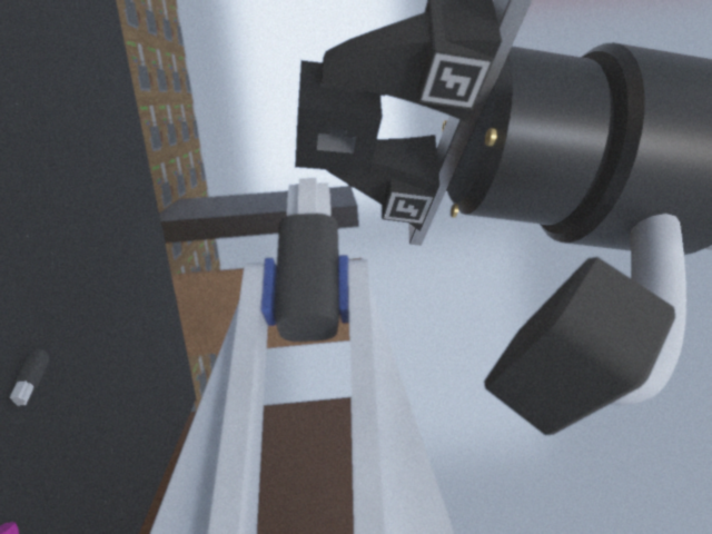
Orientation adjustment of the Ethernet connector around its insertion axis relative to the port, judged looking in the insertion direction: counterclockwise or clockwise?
clockwise

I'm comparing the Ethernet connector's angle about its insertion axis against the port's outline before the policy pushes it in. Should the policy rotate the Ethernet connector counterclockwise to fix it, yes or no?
No.

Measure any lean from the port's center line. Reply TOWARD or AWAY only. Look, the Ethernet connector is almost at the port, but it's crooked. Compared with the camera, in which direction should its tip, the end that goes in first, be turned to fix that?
TOWARD

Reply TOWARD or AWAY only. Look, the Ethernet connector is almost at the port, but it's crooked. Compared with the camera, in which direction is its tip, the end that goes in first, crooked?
AWAY

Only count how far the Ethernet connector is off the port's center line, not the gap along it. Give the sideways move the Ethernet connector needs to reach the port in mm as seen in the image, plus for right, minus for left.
+8.2 mm

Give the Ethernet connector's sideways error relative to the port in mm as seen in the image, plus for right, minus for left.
-8.2 mm
